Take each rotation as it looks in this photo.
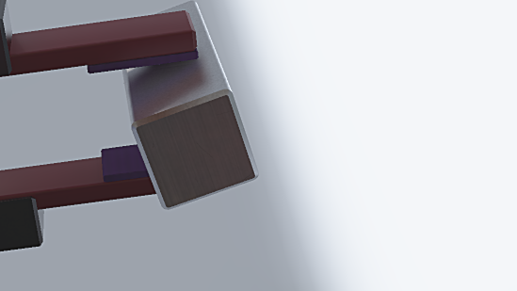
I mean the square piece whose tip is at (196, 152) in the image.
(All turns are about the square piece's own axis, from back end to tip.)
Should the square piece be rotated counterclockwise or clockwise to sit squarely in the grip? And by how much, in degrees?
13 degrees clockwise
